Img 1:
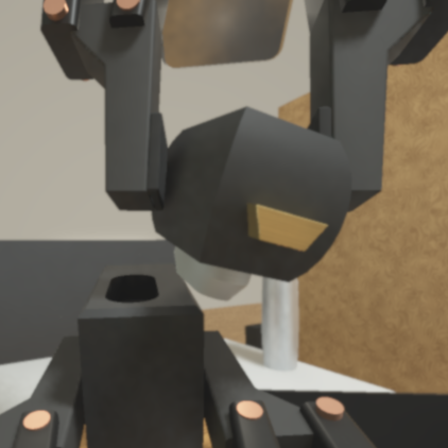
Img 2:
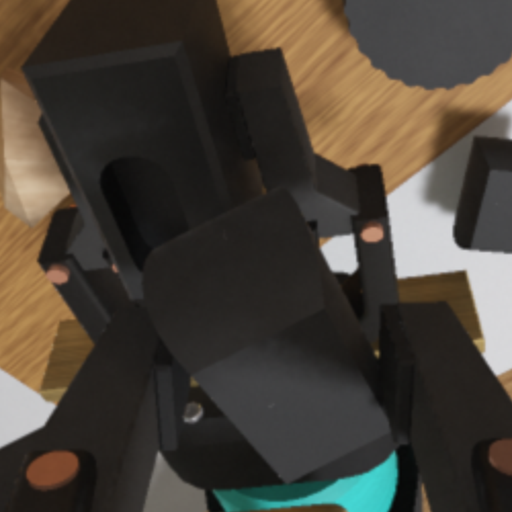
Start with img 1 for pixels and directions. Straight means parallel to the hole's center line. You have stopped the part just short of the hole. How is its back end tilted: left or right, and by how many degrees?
Right, 16°
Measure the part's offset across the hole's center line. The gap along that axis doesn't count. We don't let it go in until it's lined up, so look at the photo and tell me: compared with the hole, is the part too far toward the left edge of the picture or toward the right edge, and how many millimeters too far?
Toward the right edge, 15.8 mm
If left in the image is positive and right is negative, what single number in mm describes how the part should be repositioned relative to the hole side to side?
+15.8 mm
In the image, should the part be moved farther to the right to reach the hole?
No
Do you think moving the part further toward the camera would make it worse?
Yes
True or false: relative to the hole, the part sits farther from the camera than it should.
False
